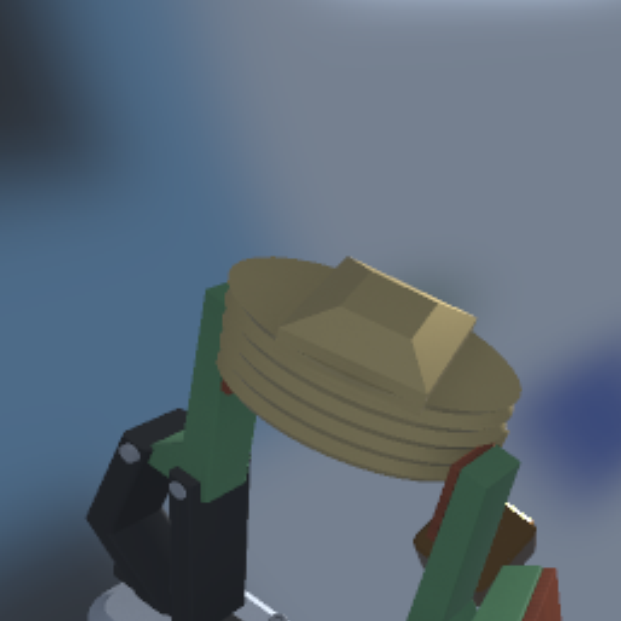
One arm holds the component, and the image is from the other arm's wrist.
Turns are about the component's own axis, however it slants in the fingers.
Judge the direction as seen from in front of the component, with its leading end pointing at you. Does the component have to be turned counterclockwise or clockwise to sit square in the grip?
Clockwise
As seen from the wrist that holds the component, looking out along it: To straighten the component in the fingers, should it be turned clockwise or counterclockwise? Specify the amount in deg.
Counterclockwise, 18.9 degrees
